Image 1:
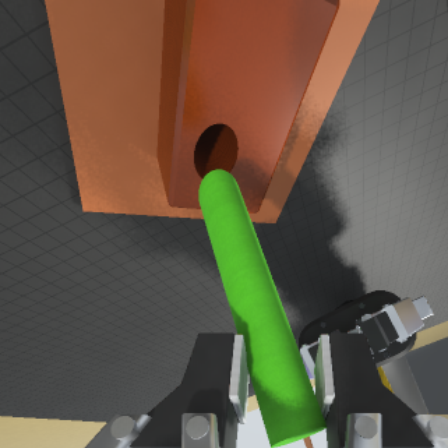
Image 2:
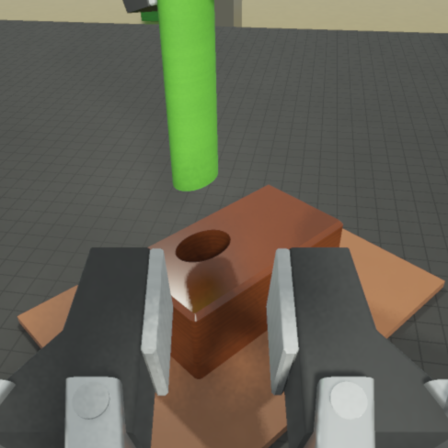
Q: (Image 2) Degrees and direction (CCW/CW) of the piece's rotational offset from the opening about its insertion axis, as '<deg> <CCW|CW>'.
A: 16.8 CCW
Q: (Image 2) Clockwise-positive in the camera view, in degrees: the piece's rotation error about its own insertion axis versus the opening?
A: -16.8°
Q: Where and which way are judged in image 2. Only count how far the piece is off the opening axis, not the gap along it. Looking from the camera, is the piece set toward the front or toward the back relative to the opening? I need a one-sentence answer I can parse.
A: It is set toward the back.
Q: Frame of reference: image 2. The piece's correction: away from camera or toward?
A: Toward the camera.
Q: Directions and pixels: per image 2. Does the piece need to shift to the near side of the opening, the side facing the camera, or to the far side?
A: near
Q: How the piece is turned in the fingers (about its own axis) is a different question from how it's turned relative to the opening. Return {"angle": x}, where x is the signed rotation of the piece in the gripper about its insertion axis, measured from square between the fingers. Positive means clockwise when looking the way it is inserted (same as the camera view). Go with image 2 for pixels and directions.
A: {"angle": 6.0}
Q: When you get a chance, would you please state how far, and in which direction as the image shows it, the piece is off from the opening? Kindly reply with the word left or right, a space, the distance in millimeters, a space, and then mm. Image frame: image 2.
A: left 1.6 mm
